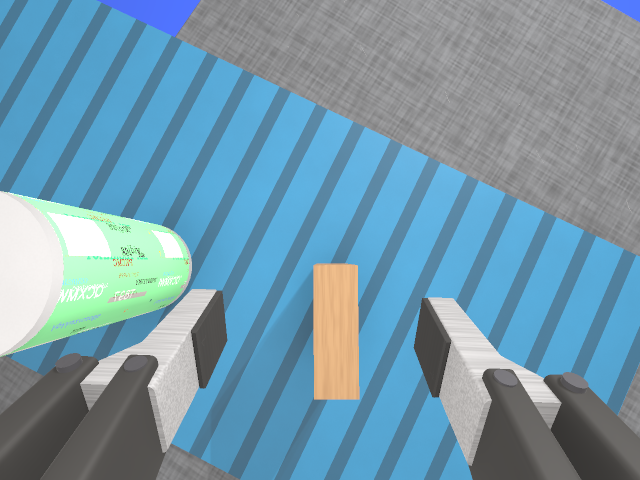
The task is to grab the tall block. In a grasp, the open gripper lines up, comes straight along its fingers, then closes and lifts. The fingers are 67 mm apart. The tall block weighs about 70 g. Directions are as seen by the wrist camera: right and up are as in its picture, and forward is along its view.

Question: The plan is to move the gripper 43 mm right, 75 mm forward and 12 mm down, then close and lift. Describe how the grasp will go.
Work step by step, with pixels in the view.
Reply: Open fingertips: (336, 304) and (449, 308)
Their height above the table: 50 mm
Way in: a finger hits the tall block at (332, 351).
Answer: A finger hits the tall block on the way in.

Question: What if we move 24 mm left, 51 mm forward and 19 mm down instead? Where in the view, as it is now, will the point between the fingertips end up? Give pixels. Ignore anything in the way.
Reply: (273, 331)

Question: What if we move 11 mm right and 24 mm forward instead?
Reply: (347, 304)

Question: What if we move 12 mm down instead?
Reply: (321, 353)

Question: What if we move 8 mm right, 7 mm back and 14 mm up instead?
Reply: (344, 281)

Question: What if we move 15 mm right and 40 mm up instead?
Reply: (364, 204)

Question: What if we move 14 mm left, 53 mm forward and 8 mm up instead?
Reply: (294, 278)
